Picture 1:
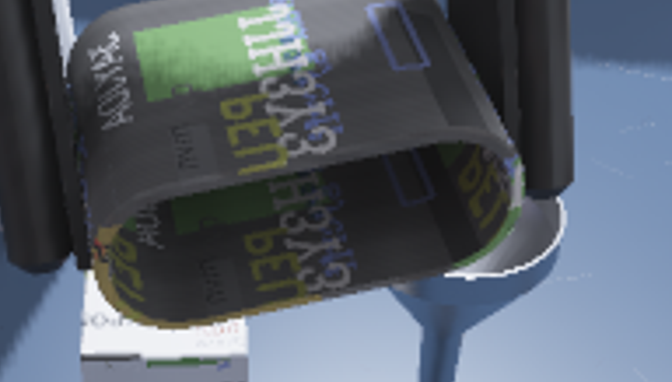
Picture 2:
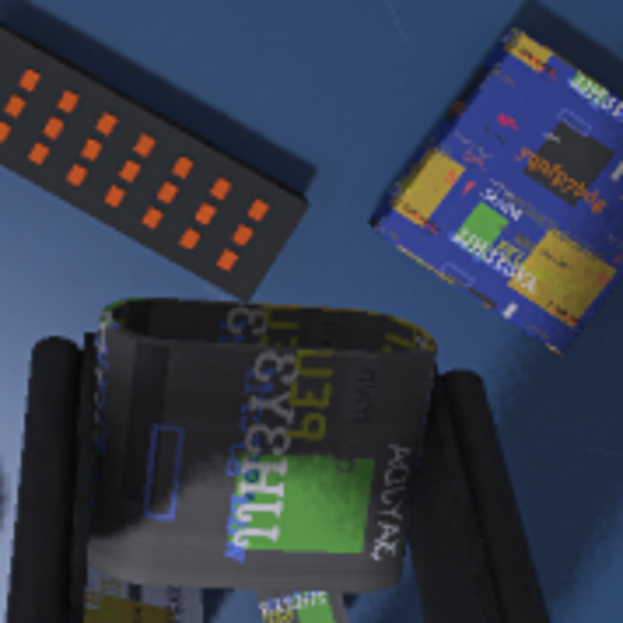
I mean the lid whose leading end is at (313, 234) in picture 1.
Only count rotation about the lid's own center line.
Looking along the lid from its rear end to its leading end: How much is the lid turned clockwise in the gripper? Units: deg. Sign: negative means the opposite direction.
5
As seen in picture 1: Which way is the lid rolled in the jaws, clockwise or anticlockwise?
anticlockwise
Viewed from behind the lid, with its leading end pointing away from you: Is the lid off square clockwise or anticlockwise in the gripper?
clockwise
